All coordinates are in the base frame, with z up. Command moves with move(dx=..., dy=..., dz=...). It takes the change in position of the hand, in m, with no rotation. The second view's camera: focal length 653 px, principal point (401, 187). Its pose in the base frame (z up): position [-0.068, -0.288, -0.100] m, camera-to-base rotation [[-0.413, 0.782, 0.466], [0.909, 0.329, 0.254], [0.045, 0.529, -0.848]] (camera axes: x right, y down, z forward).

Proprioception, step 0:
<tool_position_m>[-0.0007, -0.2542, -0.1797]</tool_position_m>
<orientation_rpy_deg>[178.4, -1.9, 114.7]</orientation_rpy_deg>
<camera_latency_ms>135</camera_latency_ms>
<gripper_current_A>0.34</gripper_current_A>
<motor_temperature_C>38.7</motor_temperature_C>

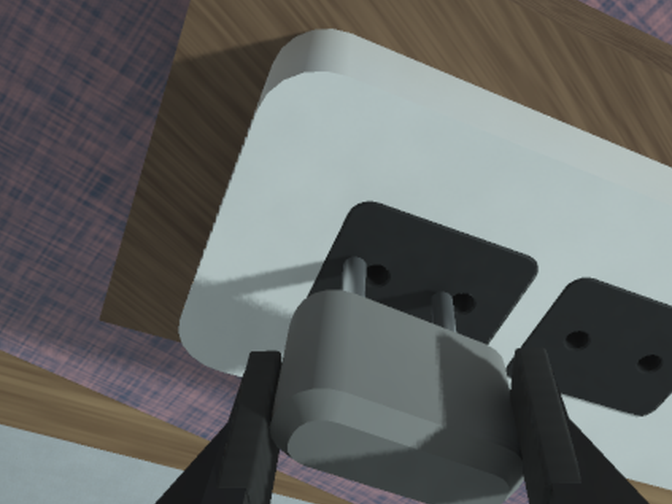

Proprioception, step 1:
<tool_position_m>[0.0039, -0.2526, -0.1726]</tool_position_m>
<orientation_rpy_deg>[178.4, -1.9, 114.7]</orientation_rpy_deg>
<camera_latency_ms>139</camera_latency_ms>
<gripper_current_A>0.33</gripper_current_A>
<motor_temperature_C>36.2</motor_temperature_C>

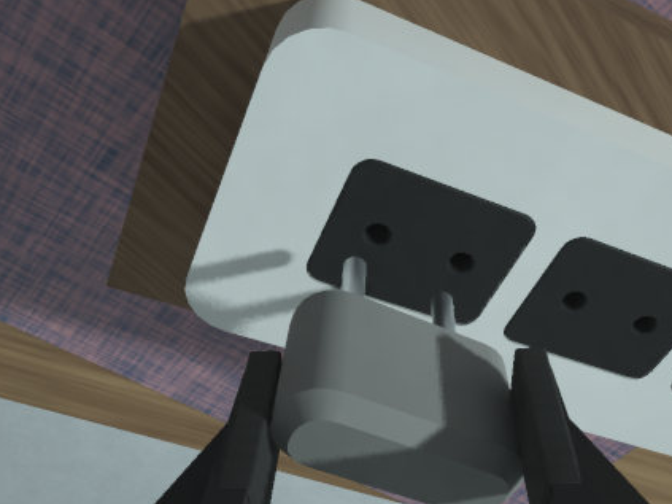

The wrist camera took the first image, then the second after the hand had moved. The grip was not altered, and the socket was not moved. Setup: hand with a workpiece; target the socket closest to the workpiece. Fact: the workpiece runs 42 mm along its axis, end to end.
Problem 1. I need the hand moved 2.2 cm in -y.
move(dx=0.0000, dy=-0.0220, dz=0.0000)

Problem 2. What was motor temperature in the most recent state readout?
36.2 C
